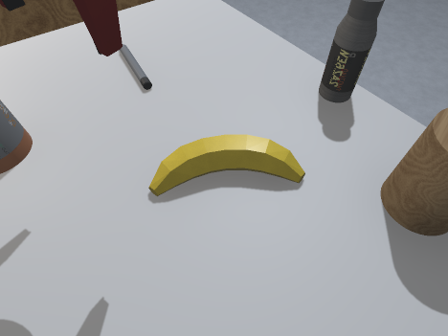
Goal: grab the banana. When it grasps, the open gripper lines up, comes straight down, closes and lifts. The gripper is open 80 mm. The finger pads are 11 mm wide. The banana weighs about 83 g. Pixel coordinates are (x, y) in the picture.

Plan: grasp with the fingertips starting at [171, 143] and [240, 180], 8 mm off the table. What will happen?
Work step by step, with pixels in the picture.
Way in: clear.
The fingers overlap it by 22 mm from their tips.
Width at the pads: 53 mm
Once gripped, the pads press on it about 10° from head-on.
Weight: about 83 g
Center of mass: [226, 159], 17 mm horizontally from the middle of where it's gripped
The pads can hold that.
Answer: It's held firmly, and lifts cleanly.
